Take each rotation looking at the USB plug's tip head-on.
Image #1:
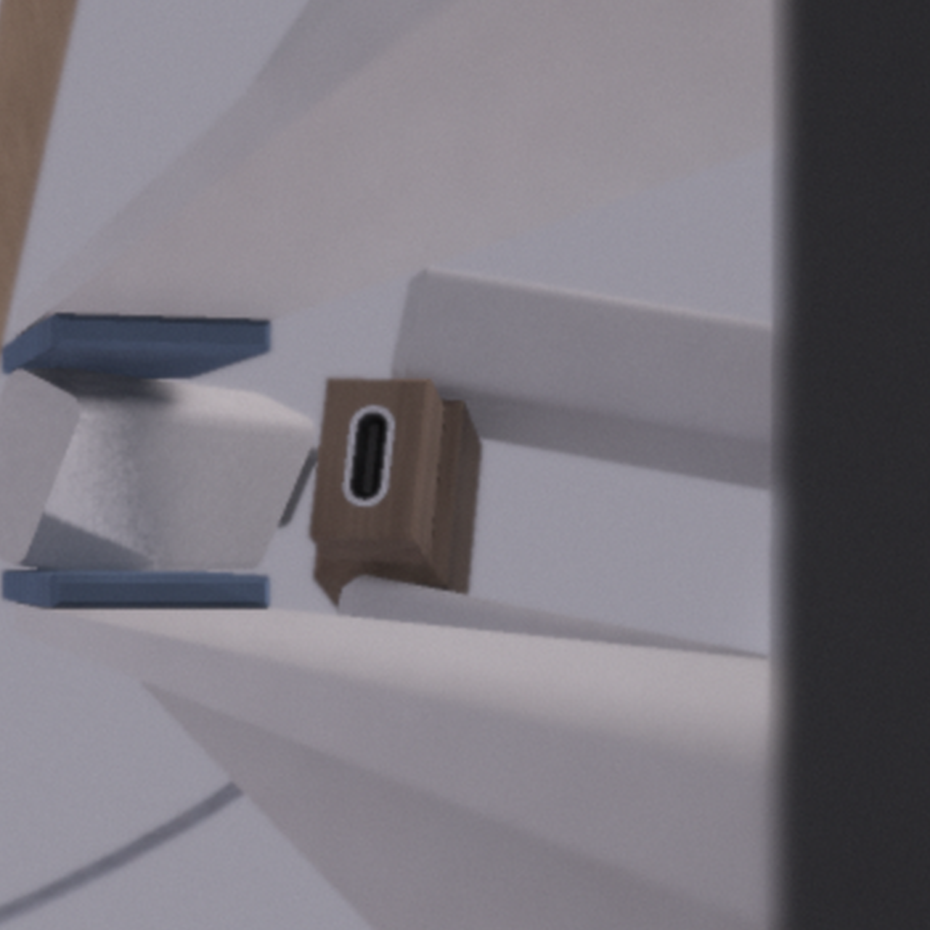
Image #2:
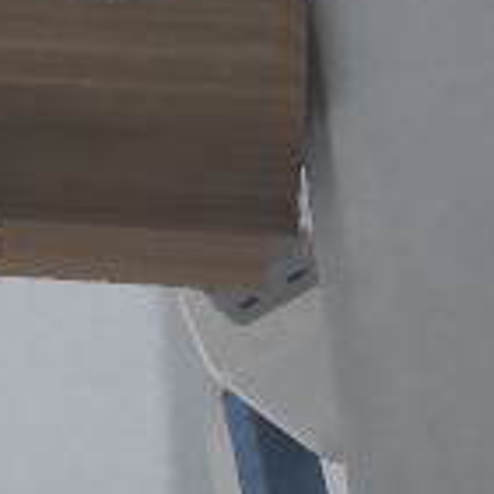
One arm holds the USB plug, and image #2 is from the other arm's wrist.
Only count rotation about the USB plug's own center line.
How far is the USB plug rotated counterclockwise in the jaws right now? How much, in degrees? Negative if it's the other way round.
25.2
